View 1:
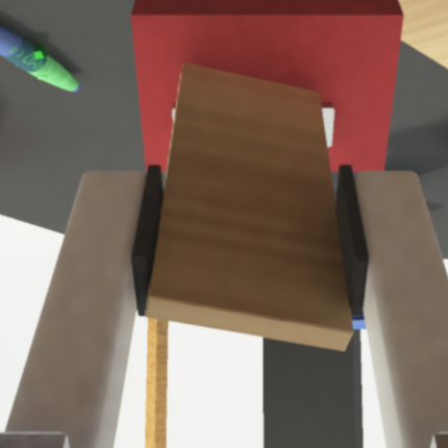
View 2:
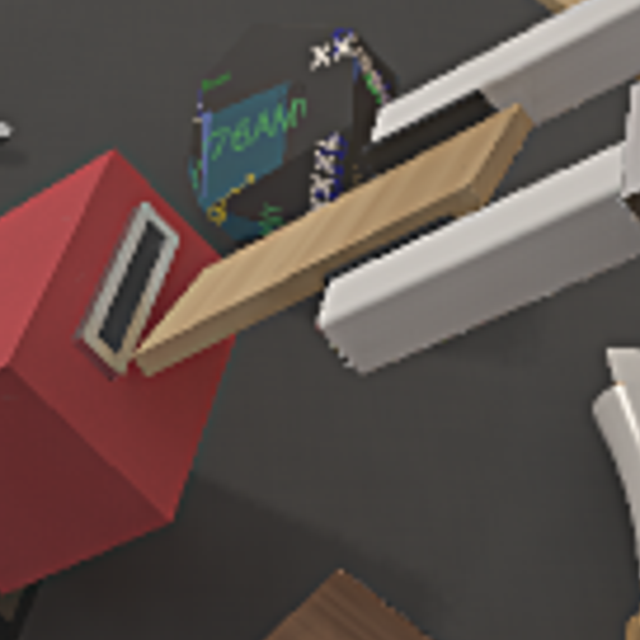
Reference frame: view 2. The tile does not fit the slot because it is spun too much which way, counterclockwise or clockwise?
clockwise

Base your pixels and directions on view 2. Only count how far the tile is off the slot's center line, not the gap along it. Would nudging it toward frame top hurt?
No

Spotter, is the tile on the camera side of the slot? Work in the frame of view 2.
No

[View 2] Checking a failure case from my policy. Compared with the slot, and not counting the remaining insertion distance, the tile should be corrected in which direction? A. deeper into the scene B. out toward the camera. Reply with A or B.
B

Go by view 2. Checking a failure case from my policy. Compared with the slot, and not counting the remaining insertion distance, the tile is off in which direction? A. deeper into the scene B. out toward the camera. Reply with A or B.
A

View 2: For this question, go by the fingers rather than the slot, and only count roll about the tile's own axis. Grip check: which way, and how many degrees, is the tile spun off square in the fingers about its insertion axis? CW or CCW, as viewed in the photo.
CW 14°
